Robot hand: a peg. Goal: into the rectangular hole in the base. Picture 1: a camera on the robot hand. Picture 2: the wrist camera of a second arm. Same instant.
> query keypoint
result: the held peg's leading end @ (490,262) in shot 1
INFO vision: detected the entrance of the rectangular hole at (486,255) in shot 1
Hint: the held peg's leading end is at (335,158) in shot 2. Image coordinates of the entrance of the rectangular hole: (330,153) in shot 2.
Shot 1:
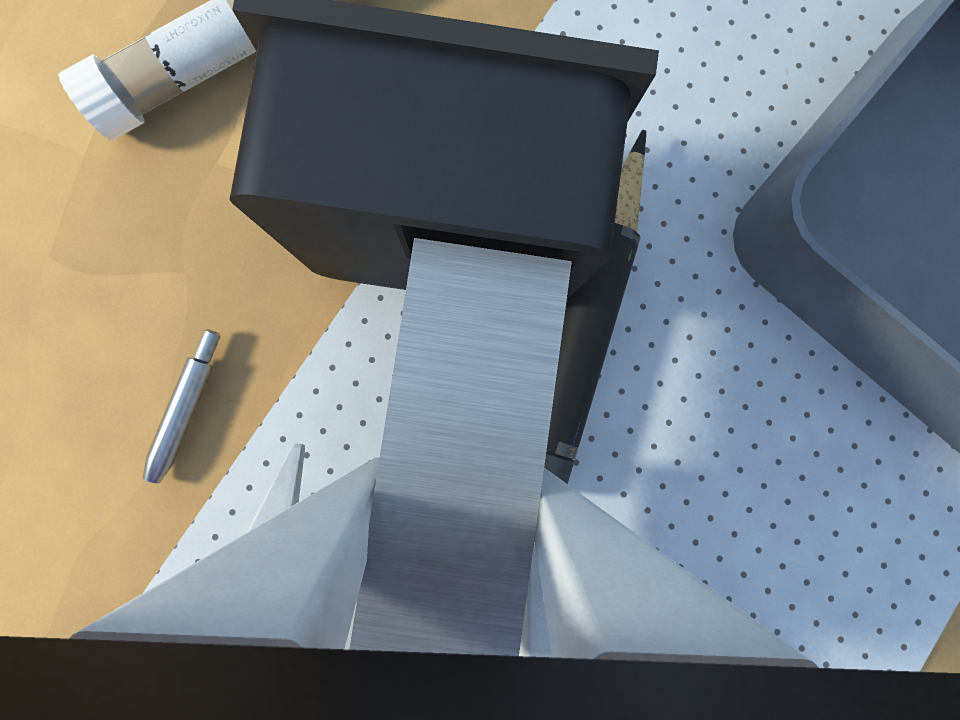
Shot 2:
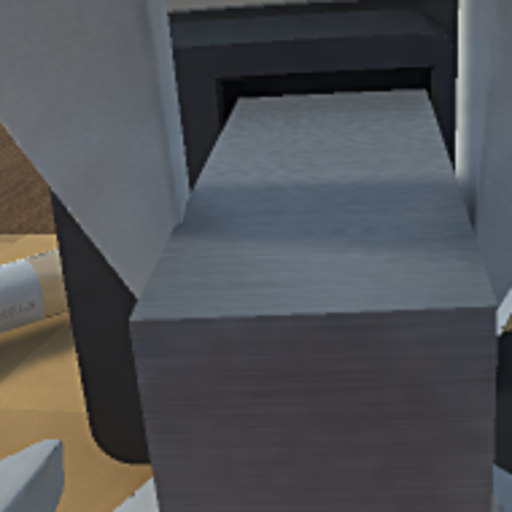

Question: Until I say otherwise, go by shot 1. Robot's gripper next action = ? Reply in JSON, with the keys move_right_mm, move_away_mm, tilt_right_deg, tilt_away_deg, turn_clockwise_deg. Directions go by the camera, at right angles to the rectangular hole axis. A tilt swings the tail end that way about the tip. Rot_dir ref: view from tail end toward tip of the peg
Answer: {"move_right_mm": -1.1, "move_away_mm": -0.8, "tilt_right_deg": 0, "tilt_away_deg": 0, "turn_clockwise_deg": 0}
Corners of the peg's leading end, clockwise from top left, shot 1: (414,237), (571,261), (554,282), (421,263)
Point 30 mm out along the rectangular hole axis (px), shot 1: (468,381)
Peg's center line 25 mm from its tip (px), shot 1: (475,366)
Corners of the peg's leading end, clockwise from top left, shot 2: (238,98), (425,89), (429,218), (249,226)
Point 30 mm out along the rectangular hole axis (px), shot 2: (325,203)
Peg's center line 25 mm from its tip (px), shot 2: (333,200)
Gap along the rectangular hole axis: 1 mm
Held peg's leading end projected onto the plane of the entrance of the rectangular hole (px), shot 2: (335,157)
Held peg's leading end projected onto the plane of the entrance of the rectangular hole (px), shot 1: (491,256)
